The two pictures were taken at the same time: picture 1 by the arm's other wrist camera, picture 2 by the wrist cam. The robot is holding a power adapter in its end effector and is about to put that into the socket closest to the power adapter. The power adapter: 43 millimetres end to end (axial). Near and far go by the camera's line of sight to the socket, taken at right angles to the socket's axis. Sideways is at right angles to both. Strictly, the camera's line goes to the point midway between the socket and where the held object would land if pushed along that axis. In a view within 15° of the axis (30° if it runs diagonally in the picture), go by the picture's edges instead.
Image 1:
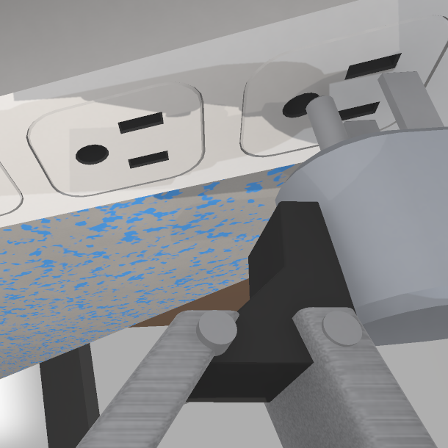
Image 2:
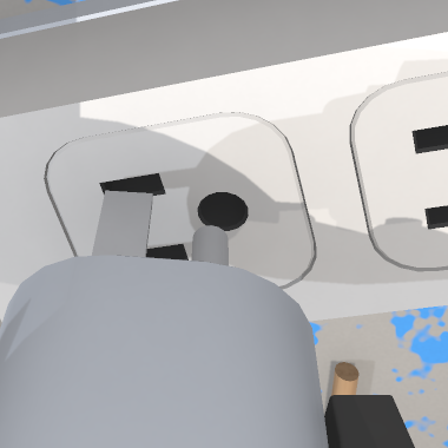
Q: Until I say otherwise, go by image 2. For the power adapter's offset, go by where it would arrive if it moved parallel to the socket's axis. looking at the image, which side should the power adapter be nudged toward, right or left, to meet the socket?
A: right
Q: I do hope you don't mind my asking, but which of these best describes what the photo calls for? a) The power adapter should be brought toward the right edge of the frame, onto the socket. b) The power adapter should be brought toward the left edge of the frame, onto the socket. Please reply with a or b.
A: a
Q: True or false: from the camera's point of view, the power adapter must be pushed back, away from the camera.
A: False
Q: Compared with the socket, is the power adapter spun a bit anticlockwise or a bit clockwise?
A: clockwise
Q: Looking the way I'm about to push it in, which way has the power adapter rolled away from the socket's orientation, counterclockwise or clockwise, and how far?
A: Clockwise, 16°.
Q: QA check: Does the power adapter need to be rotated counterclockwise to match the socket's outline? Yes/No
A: Yes
